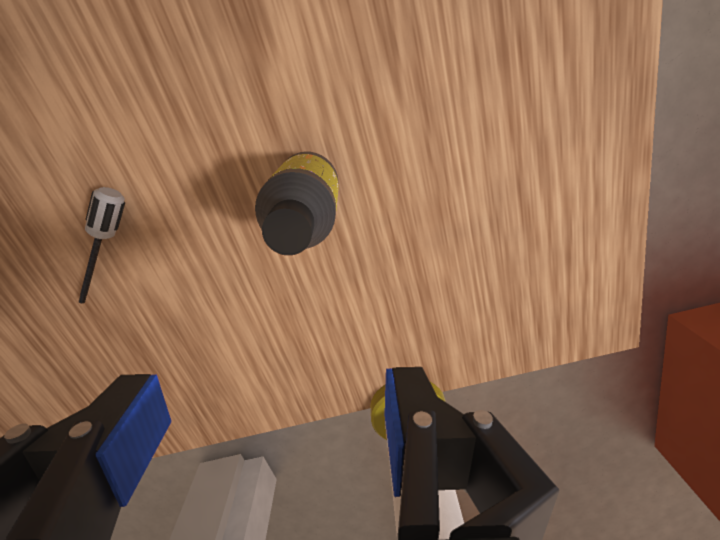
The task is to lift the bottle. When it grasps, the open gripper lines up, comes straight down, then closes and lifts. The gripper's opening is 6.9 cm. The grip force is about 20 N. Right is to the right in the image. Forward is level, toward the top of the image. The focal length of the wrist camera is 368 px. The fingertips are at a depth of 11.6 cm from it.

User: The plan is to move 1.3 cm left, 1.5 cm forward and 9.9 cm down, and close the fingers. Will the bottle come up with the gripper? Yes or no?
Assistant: No

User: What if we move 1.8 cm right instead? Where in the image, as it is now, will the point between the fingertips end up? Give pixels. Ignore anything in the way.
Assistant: (333, 393)

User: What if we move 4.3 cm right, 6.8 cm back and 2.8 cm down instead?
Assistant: (392, 458)

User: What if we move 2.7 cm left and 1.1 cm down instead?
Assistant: (202, 372)

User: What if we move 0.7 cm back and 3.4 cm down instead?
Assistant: (292, 345)

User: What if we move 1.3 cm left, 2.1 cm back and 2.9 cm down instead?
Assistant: (260, 382)

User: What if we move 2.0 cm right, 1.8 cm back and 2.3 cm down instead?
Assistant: (341, 386)

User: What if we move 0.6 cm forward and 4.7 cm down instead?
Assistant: (294, 302)

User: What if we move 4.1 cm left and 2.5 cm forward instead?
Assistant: (122, 331)
